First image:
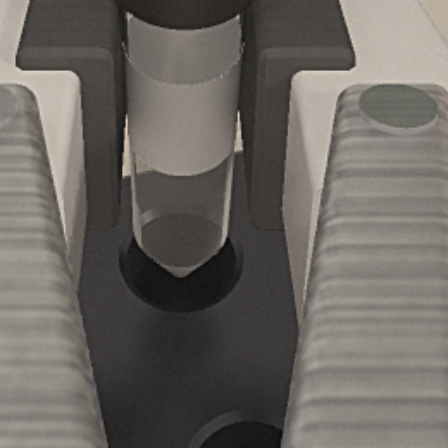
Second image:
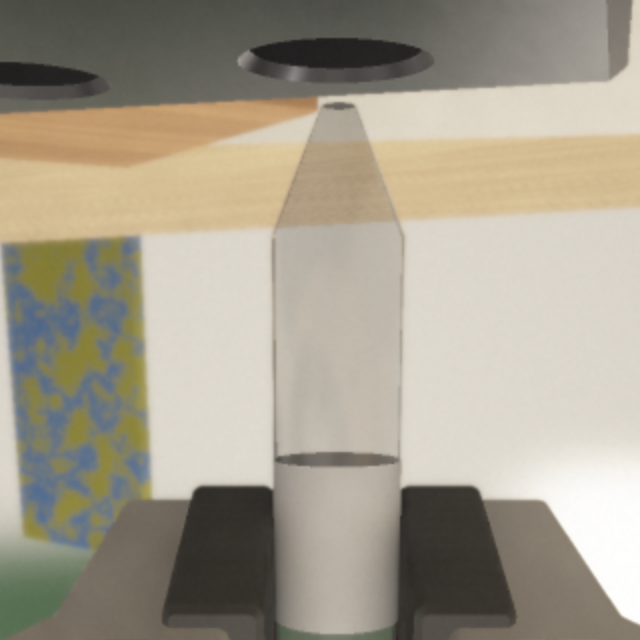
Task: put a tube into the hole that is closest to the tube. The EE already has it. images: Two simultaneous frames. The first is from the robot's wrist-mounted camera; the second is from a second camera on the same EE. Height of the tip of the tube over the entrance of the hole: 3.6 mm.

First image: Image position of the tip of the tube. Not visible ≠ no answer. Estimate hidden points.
(180, 267)
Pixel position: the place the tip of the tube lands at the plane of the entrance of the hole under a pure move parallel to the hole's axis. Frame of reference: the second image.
(338, 50)
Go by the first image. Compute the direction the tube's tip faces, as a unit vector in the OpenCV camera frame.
[0.00, 0.67, 0.74]
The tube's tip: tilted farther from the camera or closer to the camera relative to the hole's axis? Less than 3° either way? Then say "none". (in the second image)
none
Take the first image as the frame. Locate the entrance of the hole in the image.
(181, 255)
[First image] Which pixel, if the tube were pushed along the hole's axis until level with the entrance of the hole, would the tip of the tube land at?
(179, 283)
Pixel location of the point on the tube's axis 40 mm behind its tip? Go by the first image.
(183, 18)
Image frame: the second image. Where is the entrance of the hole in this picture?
(335, 62)
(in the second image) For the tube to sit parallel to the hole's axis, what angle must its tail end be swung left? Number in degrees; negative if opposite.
0
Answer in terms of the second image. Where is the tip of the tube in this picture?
(338, 105)
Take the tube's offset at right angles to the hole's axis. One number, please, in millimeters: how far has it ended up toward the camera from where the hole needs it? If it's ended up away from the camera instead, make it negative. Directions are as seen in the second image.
+3.6 mm
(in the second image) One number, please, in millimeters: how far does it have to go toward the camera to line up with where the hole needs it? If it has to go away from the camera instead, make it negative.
-3.6 mm
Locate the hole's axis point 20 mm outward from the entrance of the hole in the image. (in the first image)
(182, 150)
